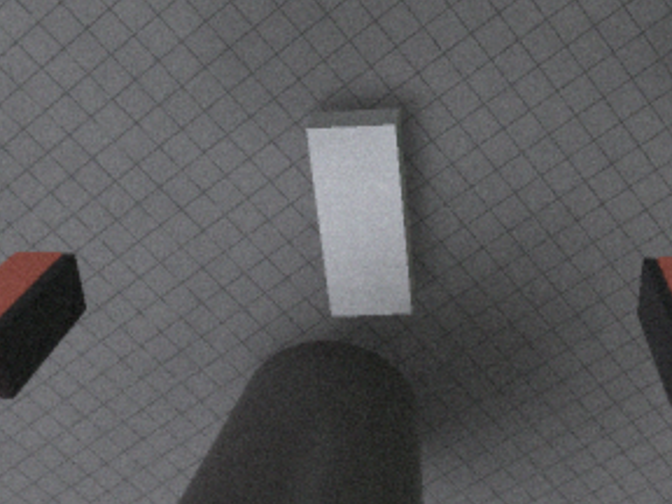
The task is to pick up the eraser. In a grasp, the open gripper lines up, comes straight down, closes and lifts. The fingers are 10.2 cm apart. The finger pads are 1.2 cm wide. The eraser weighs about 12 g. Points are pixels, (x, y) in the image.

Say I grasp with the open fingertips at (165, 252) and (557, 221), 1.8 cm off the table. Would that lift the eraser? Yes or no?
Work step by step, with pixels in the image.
Way in: clear.
Between the pads: nothing. They close 0.6 cm short of it.
Answer: No
